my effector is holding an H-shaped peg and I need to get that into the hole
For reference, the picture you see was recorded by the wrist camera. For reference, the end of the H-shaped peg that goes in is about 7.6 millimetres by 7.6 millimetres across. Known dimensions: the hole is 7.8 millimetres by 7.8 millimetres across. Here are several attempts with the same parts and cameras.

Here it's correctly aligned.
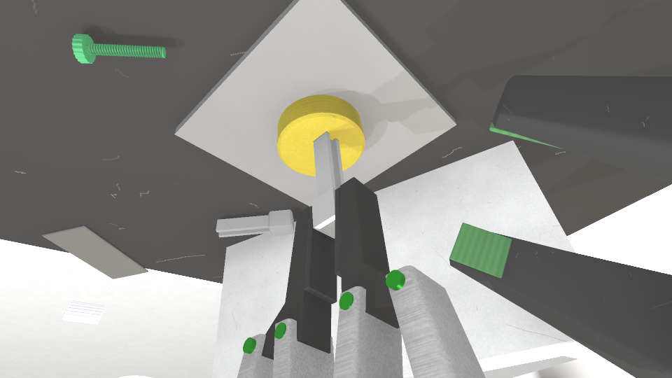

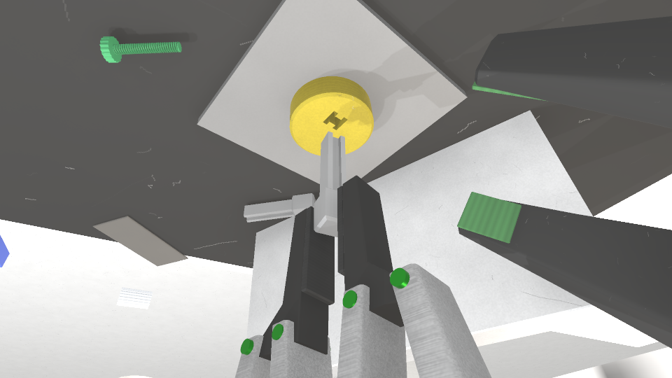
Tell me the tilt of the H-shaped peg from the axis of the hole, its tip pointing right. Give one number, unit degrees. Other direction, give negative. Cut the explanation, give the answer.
2.7
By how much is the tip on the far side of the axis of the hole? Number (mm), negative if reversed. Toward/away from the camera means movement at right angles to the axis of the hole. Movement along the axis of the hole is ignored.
1
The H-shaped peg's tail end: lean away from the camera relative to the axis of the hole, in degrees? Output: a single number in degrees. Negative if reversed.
0.2
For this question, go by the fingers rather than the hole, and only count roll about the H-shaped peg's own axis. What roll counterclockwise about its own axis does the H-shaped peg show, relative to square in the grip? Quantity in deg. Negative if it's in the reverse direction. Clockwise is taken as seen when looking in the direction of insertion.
21.6

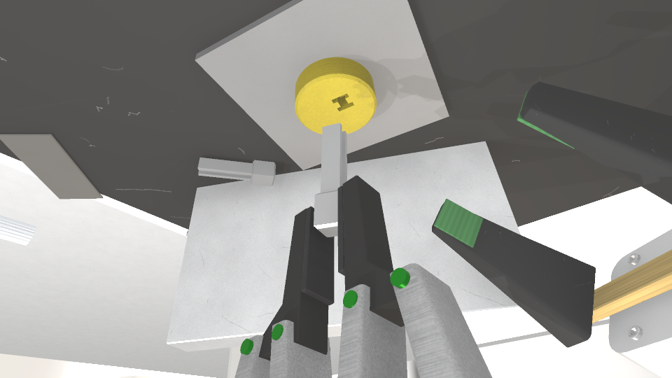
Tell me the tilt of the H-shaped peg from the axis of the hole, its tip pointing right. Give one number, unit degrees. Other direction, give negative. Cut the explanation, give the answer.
3.8
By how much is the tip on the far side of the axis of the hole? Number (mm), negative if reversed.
-6
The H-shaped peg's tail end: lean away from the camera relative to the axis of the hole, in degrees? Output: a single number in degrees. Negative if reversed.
6.6
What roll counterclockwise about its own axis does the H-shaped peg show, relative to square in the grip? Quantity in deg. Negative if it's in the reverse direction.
-20.4

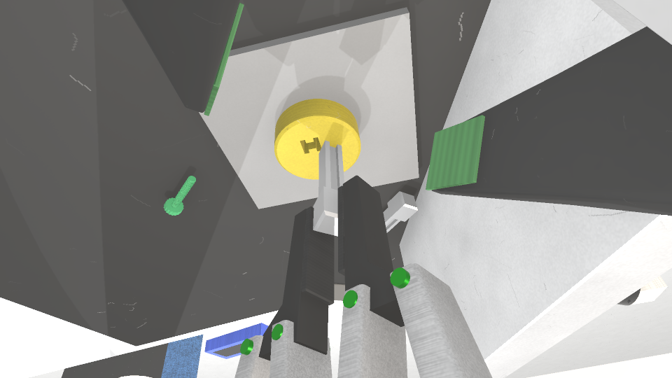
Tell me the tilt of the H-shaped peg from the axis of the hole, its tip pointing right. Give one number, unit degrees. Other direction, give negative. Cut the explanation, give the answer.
2.4
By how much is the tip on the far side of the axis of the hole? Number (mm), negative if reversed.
2
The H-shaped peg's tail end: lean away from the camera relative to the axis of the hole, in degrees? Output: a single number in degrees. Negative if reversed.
-6.9
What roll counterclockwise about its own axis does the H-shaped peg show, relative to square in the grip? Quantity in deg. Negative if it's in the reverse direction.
24.0

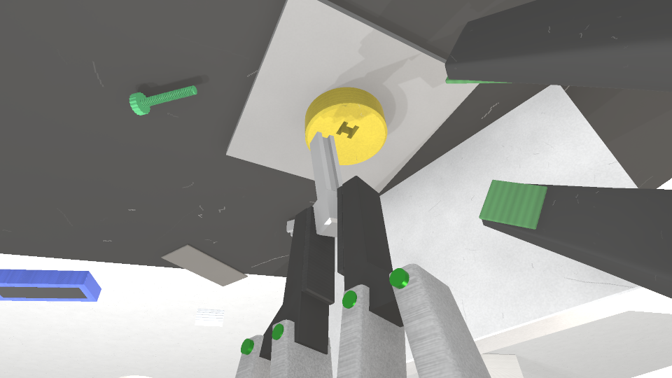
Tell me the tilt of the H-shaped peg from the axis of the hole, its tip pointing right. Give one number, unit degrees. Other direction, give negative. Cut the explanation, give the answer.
-4.7
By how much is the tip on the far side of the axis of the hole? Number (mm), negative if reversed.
-6
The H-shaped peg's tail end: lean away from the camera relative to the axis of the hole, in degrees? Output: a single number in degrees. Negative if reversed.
3.3
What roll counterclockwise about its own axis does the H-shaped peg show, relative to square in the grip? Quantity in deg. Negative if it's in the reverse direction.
19.4

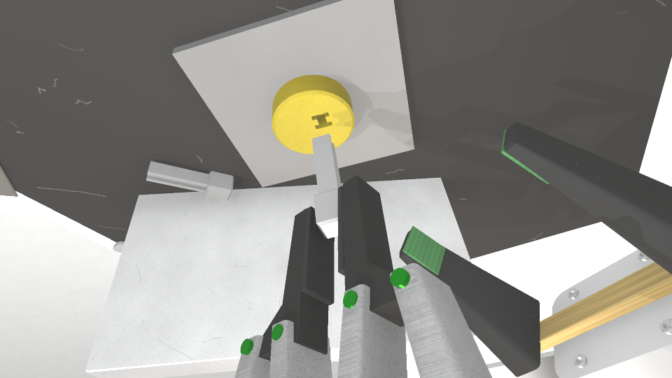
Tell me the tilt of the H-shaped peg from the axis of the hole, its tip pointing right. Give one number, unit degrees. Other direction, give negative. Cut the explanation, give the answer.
-1.4
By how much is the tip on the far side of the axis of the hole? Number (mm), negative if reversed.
-2
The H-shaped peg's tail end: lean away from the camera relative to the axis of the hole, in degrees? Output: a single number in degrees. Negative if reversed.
-0.3
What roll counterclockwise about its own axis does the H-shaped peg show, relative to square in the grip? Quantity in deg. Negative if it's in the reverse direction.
-26.3

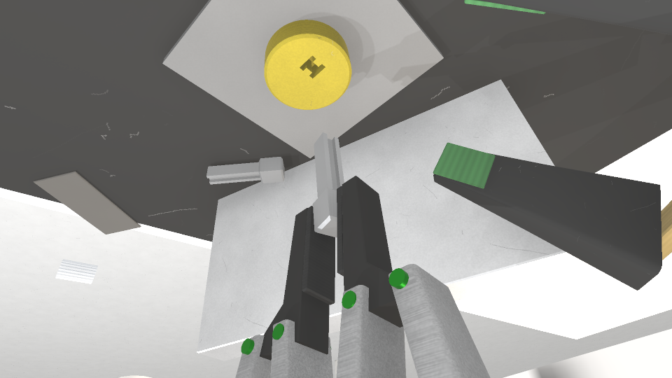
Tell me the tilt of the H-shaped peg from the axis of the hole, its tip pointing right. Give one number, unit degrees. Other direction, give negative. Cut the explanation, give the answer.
0.0
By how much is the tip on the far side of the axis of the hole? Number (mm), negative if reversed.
19
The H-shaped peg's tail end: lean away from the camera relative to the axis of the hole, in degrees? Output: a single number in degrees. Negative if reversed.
0.0
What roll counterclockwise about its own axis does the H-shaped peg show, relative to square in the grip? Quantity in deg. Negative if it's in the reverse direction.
15.2

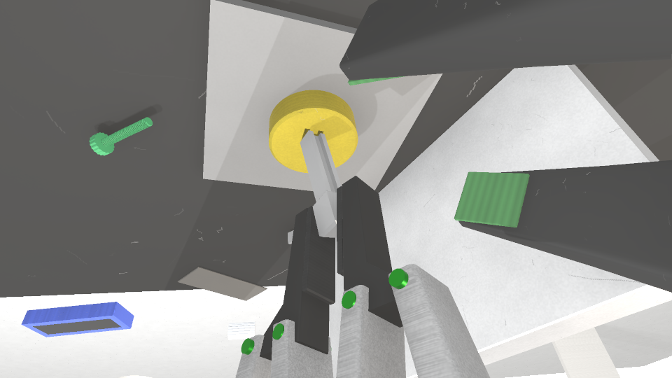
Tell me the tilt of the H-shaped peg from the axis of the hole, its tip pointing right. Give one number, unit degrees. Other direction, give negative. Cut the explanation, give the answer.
-9.4
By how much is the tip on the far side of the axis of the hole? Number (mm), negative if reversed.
0
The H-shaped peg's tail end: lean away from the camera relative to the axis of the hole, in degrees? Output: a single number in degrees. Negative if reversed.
6.1
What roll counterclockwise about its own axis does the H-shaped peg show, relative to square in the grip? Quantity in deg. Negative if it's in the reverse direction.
14.8
